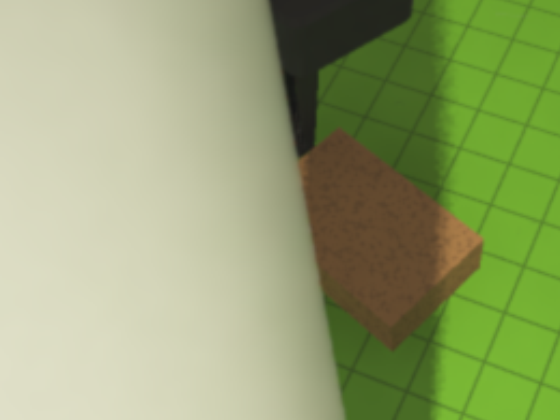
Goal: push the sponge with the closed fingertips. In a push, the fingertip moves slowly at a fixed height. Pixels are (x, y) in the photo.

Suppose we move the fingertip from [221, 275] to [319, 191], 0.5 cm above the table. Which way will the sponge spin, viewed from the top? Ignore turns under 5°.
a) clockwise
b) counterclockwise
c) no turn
a
